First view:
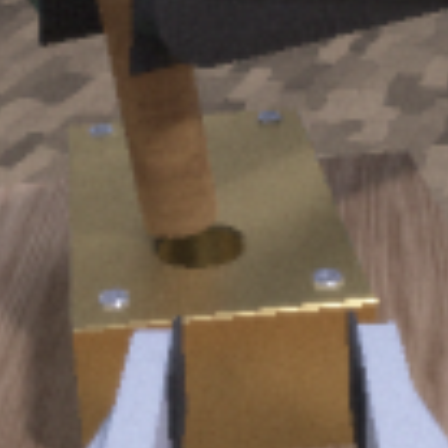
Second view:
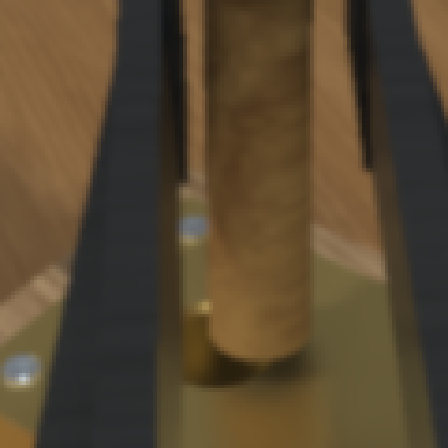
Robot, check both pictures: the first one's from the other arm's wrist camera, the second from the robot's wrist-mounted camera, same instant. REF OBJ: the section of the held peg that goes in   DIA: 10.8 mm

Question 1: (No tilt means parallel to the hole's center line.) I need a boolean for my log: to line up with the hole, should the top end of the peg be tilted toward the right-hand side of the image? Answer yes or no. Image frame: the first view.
yes
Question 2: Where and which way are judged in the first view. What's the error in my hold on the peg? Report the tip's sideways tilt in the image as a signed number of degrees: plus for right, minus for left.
6°
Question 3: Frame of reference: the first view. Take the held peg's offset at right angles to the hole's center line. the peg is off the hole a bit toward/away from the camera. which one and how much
away, 4 mm
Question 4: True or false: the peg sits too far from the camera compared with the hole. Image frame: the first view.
True
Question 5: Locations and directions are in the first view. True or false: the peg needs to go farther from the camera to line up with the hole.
False
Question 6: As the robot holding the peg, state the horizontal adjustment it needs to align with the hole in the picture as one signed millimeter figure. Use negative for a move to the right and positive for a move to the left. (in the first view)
-2 mm
